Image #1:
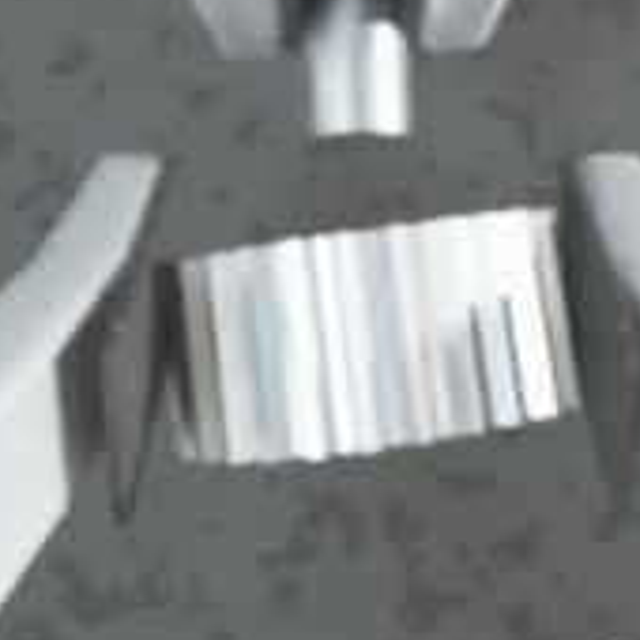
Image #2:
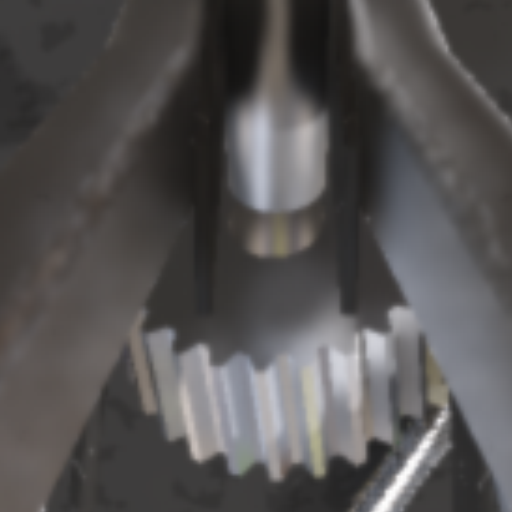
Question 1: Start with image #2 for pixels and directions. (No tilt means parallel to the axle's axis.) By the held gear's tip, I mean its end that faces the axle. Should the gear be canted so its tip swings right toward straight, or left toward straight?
Right
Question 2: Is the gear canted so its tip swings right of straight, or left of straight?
Left
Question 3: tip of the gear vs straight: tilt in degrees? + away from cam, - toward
-5°
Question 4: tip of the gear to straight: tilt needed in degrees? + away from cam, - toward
+5°
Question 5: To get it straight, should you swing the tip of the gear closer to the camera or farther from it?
farther
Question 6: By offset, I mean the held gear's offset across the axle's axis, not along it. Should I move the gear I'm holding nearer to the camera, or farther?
I should move it nearer.
